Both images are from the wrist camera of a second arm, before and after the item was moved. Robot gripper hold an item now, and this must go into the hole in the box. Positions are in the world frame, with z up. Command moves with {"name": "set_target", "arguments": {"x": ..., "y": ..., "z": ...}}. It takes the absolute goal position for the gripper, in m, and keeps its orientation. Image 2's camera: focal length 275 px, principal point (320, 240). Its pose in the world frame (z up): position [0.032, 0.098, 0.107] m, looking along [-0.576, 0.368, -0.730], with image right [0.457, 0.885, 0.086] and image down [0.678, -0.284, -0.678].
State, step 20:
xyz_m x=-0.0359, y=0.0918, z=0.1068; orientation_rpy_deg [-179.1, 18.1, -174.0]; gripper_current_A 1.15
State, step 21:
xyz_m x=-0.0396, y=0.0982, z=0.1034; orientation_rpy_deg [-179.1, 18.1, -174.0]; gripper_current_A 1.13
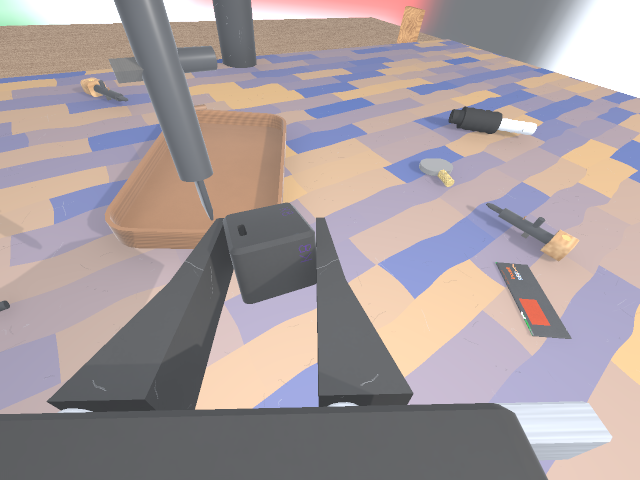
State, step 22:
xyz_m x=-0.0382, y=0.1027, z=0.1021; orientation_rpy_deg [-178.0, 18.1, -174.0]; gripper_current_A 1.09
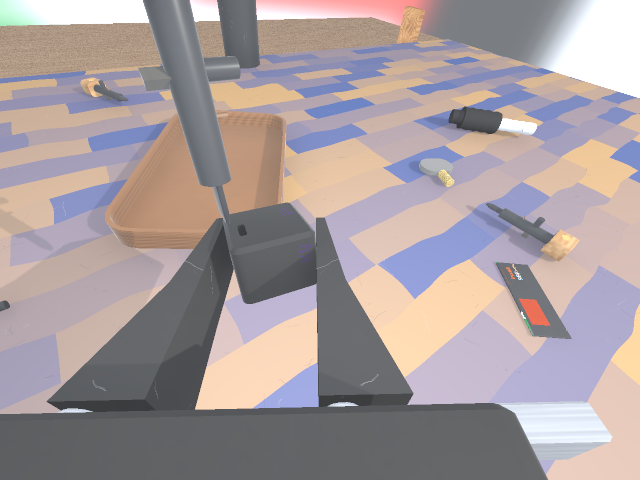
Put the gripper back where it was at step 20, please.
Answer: {"name": "set_target", "arguments": {"x": -0.0359, "y": 0.0918, "z": 0.1068}}
